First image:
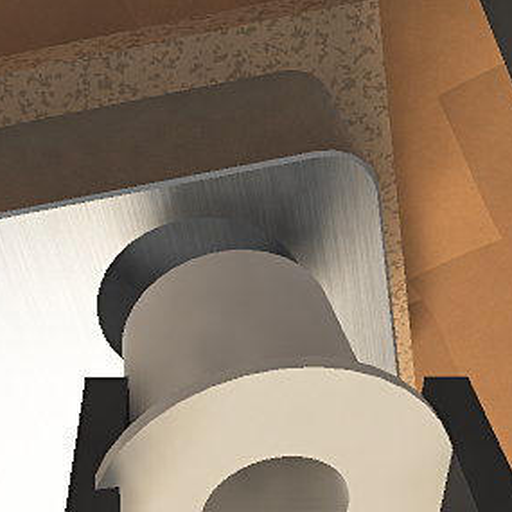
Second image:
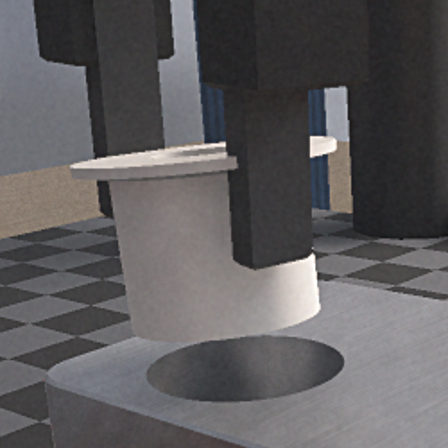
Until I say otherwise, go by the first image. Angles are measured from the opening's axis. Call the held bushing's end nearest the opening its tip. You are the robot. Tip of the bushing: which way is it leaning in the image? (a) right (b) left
b
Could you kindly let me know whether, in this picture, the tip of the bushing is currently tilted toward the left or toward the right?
The tip is tilted toward the left.
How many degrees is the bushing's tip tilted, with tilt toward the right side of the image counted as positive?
-5°
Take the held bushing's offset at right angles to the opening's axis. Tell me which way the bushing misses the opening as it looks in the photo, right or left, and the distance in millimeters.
Right, 4 millimeters
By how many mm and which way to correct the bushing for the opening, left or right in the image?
4 mm left
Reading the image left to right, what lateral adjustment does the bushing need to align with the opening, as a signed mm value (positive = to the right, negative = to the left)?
-4 mm
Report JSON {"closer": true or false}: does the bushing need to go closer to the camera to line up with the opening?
{"closer": false}
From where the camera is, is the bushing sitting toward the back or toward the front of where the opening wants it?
front
